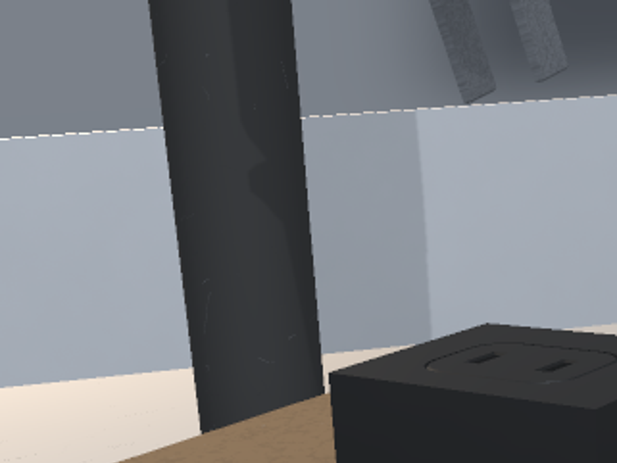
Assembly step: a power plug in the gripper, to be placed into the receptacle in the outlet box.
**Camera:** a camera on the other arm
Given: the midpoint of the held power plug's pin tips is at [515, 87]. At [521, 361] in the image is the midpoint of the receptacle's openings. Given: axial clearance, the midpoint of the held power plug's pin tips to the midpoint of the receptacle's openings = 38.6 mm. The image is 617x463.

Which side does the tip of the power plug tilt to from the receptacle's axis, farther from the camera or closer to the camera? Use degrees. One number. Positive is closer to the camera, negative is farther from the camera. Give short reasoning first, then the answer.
If it were straight, the power plug would be seen about 90° from end-on
It's seen about 85° from end-on
Its rear end leans 90 - 85 = 5° closer to the camera, so its tip points farther from the camera
Answer: -5
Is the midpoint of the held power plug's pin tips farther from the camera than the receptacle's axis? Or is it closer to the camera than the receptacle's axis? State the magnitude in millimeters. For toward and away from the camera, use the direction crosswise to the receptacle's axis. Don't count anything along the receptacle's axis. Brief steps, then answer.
Tip at [515, 87], receptacle at [521, 361]
Gap along the axis ≈ 38.6 mm
Pushed straight in, it lands at [526, 359]
Its miss has a component of 1.7 px farther from the camera
Scale that way ≈ 1.52 px/mm
Offset = 1.7 / 1.52 = 1.1 mm
Answer: farther, 1.1 mm
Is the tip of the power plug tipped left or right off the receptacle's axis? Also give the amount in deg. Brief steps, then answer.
Tip at [515, 87]
10 mm back along its center line: [492, 14]
If it were straight, that would be at [513, 10]
The difference has a component of 20.5 px left
At about 7.41 px/mm, that's 20.5 / 7.41 = 2.8 mm
Its rear end leans asin(2.8 / 10) = 16° that way, so its tip points right
Answer: right, 16 degrees
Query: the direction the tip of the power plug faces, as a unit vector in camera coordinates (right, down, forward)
[0.34, 0.88, 0.34]
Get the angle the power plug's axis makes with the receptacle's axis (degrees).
17 degrees
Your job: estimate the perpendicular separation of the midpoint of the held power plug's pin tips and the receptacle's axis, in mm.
1.3 mm
